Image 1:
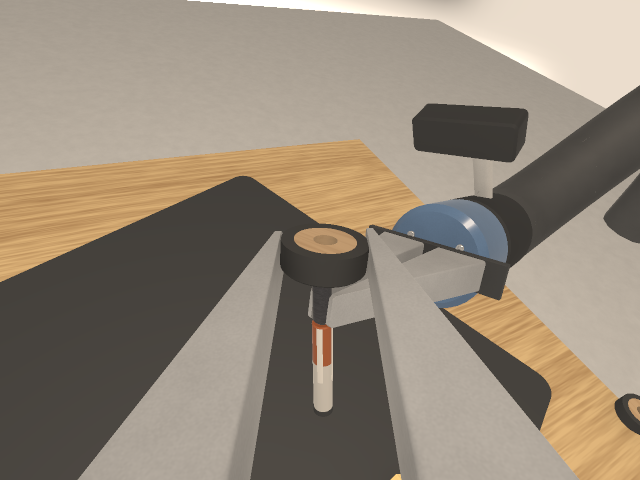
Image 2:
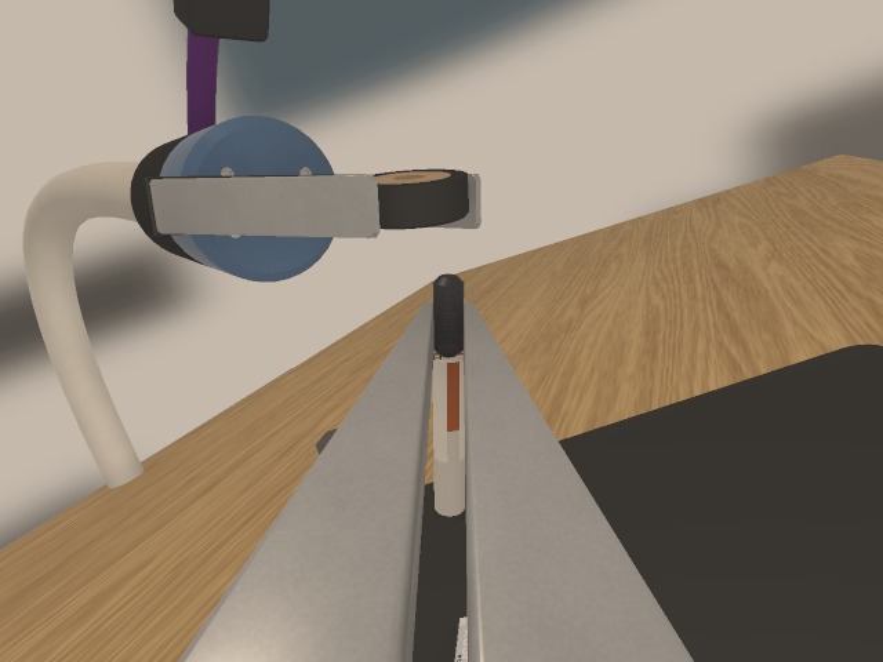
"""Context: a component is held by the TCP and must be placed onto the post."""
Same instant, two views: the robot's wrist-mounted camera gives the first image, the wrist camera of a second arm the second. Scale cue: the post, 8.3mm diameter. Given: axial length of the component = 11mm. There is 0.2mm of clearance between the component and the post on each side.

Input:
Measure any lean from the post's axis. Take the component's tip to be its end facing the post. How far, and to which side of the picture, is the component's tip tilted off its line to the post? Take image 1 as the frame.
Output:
5° to the left
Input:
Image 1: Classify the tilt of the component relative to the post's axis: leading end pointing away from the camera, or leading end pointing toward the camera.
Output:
Toward
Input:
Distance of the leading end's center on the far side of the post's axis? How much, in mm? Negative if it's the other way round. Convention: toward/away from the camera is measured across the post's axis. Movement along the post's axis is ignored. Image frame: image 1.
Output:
-15.3
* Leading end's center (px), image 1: [323, 266]
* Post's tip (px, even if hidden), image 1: [321, 278]
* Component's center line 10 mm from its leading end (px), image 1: [325, 241]
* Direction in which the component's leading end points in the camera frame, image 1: [-0.08, 0.91, 0.40]
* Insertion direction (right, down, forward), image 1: [0.01, 0.90, 0.43]
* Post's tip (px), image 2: [448, 275]
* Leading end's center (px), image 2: [412, 216]
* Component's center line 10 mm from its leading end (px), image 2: [409, 180]
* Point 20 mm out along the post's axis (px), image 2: [448, 199]
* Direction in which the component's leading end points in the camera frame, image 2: [0.06, 0.91, 0.40]
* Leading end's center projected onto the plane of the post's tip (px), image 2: [413, 266]
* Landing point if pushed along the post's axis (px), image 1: [323, 298]
